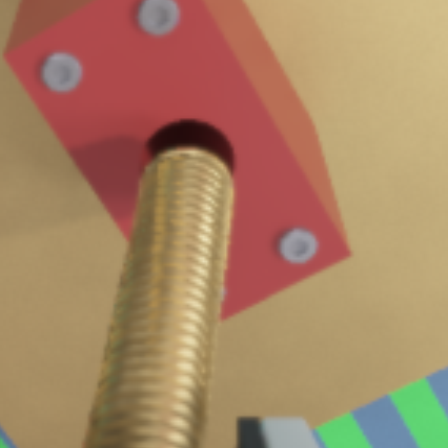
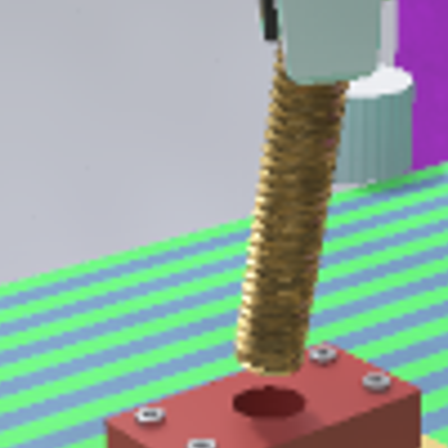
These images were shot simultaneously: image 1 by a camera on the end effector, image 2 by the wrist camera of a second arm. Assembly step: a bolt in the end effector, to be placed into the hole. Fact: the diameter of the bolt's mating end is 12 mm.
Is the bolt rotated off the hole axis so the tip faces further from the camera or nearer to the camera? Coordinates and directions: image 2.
Further

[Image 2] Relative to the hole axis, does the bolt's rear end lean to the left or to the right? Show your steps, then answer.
Tip at [268, 360]
30 mm back along its center line: [293, 193]
If it were straight, that would be at [266, 186]
The difference has a component of 27.0 px to the right
At about 6.43 px/mm, that's 27.0 / 6.43 = 4.2 mm
Its rear end leans asin(4.2 / 30) = 8° that way, so its tip points to the left
Answer: Right

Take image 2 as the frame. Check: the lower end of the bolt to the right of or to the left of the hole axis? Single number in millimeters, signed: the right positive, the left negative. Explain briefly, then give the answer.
Tip at [268, 360], hole at [269, 402]
Gap along the axis ≈ 7.9 mm
Pushed straight in, it lands at [268, 402]
Its miss has a component of 0.5 px to the left
Scale that way ≈ 5.98 px/mm
Offset = 0.5 / 5.98 = 0.1 mm
Answer: -0.1
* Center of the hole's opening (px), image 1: [187, 164]
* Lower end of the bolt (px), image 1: [187, 187]
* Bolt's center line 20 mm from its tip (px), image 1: [172, 276]
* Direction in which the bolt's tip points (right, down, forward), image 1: [0.14, -0.62, 0.77]
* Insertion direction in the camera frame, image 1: [0.04, -0.51, 0.86]
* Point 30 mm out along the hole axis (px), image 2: [267, 233]
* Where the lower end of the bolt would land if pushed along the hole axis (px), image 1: [186, 163]
